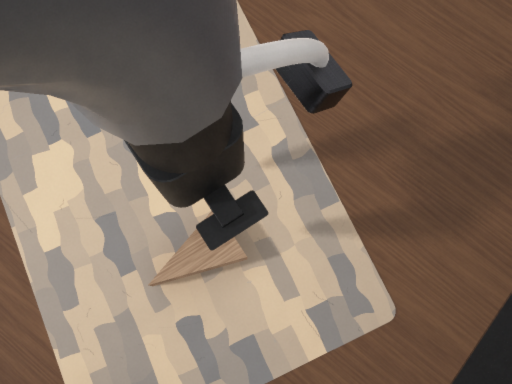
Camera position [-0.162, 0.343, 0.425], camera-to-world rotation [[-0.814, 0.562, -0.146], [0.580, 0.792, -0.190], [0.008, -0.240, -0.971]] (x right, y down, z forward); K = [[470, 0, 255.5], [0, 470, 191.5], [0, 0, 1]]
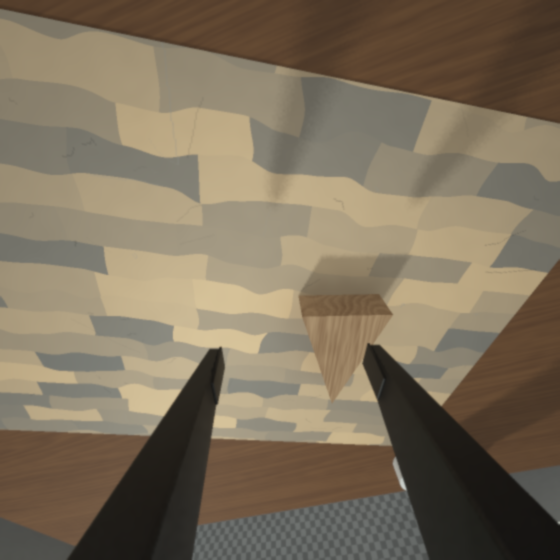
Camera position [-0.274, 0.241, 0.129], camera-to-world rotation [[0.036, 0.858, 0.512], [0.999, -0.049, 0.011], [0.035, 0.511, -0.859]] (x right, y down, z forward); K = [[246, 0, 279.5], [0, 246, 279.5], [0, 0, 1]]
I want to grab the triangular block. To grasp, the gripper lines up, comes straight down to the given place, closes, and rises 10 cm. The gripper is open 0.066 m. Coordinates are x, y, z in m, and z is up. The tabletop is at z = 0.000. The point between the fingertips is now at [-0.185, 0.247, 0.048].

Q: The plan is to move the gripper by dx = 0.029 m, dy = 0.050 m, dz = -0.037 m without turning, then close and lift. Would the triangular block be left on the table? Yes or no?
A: Yes

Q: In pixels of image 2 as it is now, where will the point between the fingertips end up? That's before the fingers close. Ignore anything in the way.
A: [366, 337]

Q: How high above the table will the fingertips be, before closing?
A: 0.011 m

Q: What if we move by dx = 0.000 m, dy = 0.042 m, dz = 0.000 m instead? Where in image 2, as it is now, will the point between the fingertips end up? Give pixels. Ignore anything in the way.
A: [383, 350]

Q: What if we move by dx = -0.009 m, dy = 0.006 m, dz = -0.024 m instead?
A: [302, 308]

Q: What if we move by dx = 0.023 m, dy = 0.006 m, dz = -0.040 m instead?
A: [298, 332]

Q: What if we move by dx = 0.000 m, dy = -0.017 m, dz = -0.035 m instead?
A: [261, 310]

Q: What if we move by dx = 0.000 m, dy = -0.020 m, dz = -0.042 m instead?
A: [256, 303]

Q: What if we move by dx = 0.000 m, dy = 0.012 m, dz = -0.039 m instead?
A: [308, 303]

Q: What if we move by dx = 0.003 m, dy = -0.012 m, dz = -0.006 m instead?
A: [269, 351]
